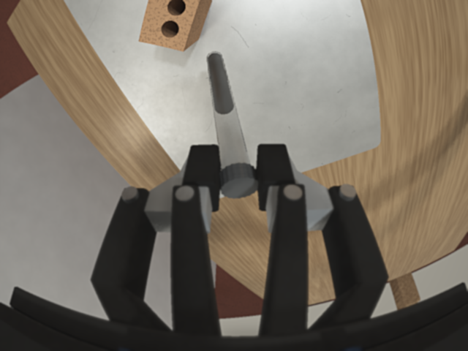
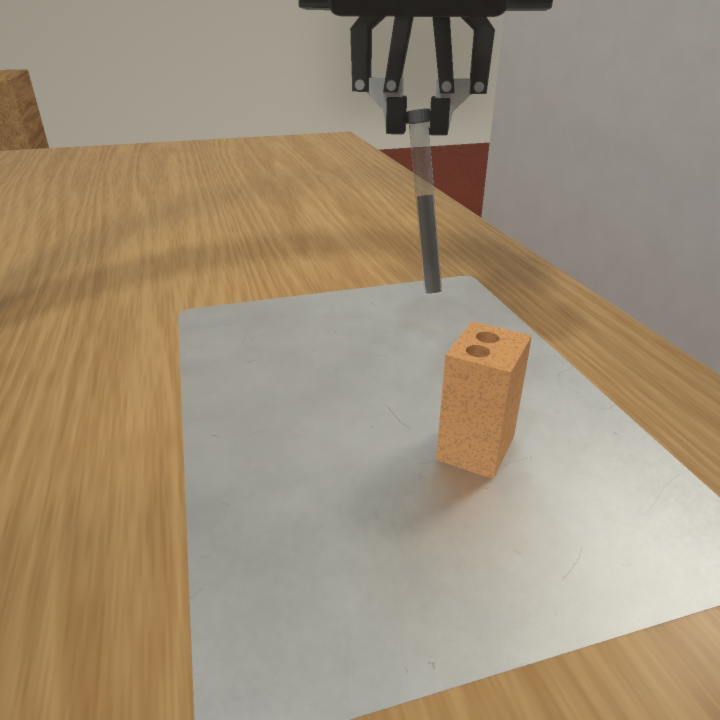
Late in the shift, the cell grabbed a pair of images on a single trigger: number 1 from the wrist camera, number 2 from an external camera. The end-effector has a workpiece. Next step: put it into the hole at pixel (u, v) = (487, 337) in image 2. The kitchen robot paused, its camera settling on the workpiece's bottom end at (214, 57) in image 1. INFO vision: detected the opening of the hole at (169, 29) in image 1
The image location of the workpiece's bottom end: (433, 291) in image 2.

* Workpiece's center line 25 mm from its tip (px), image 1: (218, 77)
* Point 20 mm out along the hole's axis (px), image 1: (160, 32)
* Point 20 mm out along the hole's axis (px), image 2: (492, 302)
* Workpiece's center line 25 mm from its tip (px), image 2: (429, 245)
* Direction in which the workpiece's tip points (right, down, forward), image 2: [0.12, 0.95, 0.29]
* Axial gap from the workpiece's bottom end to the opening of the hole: 15.3 mm
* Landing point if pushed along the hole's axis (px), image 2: (431, 316)
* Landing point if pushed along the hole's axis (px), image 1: (216, 53)
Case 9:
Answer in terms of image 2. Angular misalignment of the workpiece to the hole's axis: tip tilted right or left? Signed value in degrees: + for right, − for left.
10
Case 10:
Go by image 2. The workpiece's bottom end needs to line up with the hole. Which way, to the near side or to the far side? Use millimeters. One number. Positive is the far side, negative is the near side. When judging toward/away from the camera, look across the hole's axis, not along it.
-17.9
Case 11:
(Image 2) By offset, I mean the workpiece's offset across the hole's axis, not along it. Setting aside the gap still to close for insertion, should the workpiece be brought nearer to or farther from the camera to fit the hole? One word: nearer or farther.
nearer
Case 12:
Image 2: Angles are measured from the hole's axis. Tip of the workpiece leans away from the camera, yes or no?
No
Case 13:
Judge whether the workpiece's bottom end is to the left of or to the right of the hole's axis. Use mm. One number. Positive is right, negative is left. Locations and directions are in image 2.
-30.8
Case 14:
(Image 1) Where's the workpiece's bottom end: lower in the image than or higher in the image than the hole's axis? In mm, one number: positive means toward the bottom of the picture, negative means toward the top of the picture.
19.3
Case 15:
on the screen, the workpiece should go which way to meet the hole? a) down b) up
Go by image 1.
b
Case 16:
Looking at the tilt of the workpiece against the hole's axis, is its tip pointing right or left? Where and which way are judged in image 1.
Left
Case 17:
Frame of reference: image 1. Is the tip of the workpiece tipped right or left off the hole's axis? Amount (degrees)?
9° left
